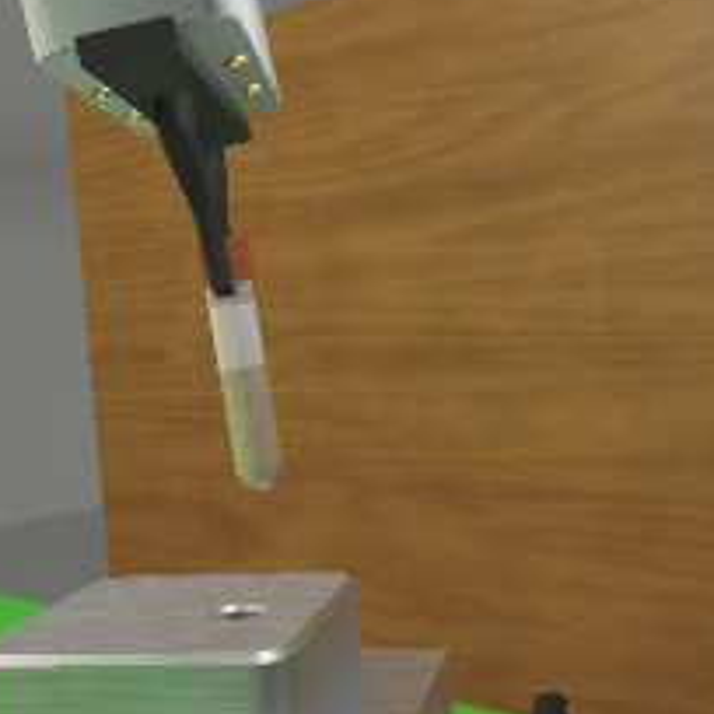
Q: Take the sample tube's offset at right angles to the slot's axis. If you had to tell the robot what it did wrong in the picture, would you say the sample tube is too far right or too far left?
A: I'd say it's too far right.
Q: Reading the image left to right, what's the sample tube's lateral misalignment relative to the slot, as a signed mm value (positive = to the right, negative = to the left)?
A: +8.6 mm
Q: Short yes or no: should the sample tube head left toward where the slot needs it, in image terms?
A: Yes
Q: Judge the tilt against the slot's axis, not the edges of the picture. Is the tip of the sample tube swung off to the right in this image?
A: Yes.
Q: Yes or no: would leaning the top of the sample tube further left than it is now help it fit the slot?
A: no
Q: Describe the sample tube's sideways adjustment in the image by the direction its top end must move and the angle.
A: Right, 5°
